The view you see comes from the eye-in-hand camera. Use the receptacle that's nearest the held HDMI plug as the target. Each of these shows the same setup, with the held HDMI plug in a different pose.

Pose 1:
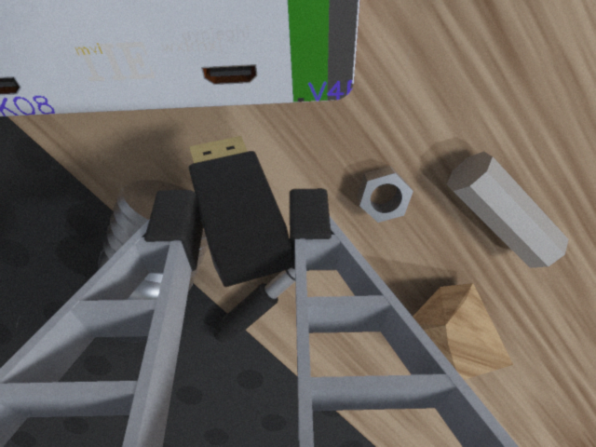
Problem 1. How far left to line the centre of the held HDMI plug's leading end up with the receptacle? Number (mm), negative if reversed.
-0.5

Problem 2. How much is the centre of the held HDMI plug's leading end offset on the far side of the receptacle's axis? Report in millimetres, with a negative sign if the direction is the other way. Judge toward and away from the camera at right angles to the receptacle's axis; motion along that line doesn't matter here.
12.0
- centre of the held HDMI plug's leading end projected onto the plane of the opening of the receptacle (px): [222, 110]

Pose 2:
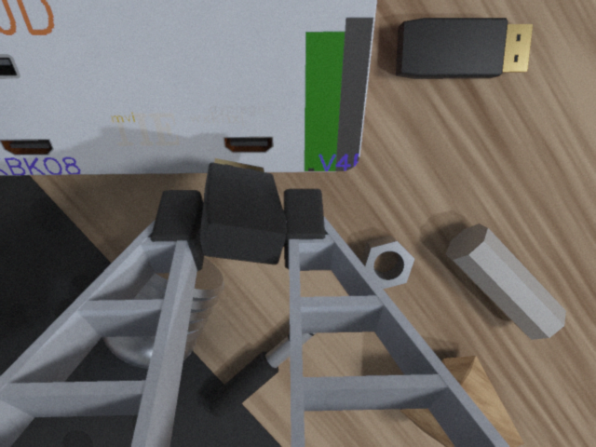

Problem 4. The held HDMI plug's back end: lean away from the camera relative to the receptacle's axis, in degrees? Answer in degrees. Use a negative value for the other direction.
-11

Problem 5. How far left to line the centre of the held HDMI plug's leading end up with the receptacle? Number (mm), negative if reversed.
-1.9

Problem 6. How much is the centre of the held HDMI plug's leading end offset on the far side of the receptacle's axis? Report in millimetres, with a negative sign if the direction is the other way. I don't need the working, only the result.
2.8
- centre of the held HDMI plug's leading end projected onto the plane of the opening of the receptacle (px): [241, 151]

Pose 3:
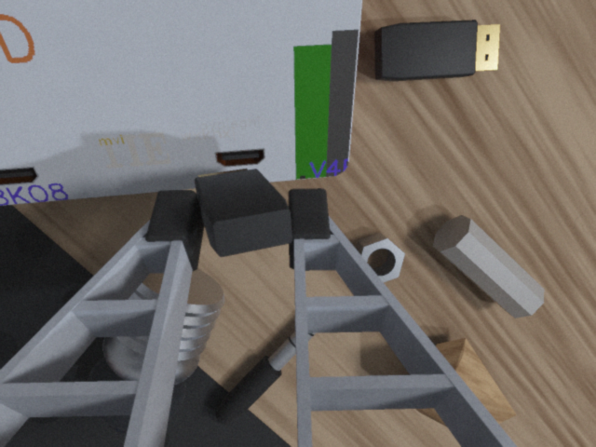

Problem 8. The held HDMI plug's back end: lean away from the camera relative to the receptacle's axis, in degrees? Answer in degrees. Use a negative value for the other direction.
-18

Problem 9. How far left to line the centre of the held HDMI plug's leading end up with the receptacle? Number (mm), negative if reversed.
-5.1

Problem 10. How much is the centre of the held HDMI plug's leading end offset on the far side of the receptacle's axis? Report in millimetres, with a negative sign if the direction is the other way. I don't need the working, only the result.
1.2
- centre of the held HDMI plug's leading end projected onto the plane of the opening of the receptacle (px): [223, 161]

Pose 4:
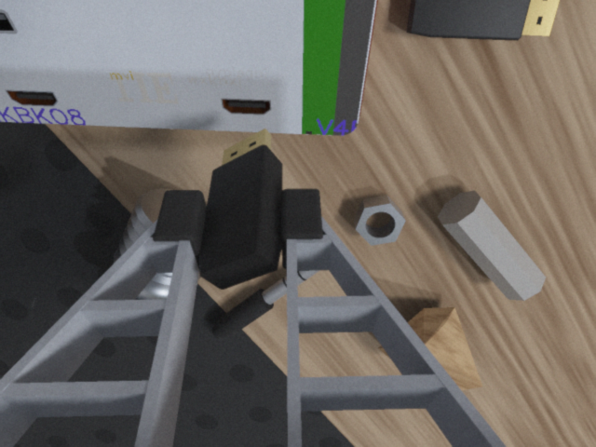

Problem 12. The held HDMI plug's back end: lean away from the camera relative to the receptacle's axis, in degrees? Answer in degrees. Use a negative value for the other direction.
-3

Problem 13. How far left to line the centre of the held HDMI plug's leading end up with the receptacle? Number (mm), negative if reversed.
2.9

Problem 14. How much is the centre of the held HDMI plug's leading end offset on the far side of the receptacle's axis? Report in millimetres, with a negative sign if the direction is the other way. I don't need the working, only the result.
-2.1
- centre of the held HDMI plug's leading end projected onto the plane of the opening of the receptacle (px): [257, 103]

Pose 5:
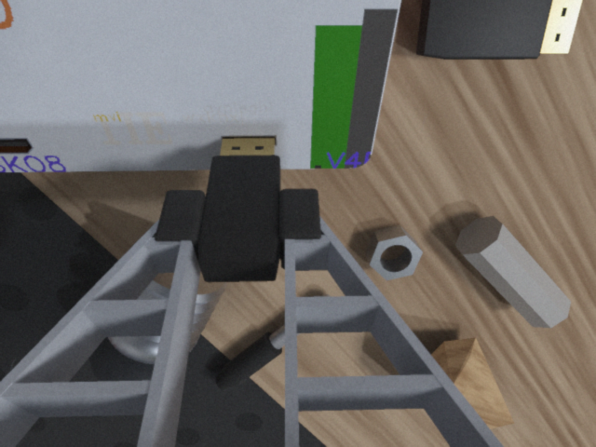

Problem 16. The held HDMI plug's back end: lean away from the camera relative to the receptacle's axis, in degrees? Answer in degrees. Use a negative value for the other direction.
0

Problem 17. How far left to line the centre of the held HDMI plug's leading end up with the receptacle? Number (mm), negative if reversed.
0.0

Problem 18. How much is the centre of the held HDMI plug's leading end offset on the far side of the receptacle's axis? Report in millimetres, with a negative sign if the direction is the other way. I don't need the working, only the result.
0.0
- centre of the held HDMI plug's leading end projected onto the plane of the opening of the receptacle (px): [249, 143]

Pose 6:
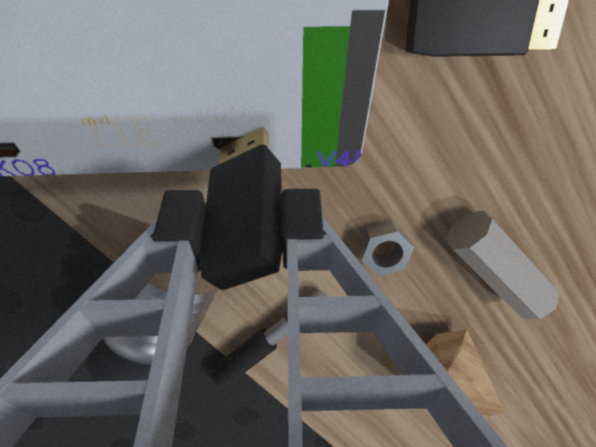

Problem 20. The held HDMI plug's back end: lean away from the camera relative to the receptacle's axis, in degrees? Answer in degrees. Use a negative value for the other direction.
0

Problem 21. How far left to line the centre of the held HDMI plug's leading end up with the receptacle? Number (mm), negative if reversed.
1.9

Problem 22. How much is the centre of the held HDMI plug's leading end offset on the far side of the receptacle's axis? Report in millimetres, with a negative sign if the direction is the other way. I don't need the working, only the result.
-1.0
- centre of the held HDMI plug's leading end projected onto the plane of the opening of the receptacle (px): [246, 141]

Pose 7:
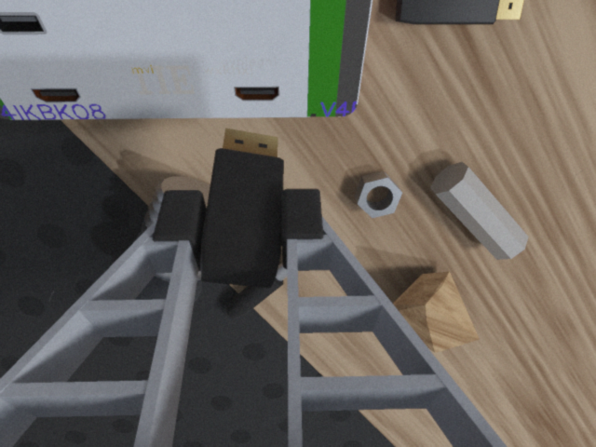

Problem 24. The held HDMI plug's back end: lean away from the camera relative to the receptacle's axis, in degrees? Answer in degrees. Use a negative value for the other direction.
5

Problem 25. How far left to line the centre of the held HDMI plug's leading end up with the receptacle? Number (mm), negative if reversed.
-0.9

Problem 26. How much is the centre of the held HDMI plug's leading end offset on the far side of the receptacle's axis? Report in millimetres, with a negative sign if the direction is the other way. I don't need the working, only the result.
-8.5
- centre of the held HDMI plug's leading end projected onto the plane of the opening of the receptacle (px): [256, 70]
